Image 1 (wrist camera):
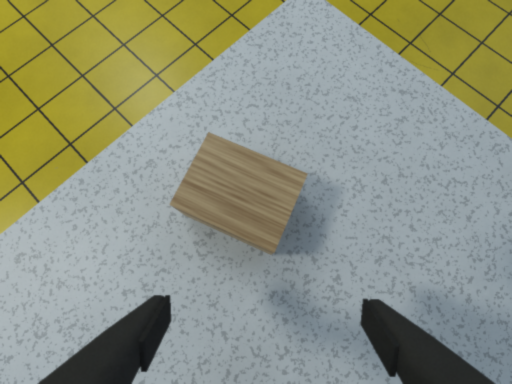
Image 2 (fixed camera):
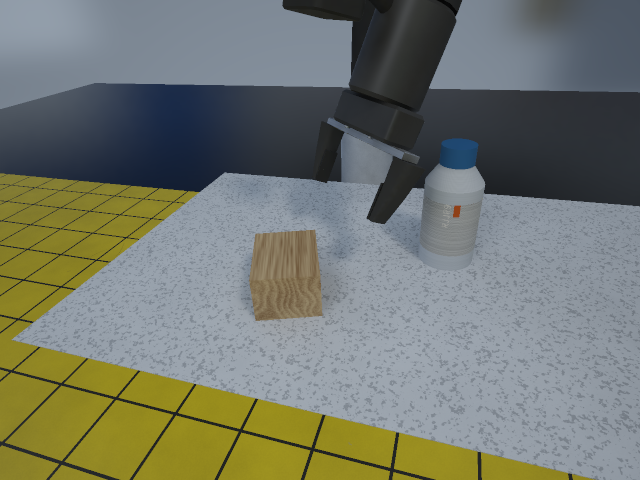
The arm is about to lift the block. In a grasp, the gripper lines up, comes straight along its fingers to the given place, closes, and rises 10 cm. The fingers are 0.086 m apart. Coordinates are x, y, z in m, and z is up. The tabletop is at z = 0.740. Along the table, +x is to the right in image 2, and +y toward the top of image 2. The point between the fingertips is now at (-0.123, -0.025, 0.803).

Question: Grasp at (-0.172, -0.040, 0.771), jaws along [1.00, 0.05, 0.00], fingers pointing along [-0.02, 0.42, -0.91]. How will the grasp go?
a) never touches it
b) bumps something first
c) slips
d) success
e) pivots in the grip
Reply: d
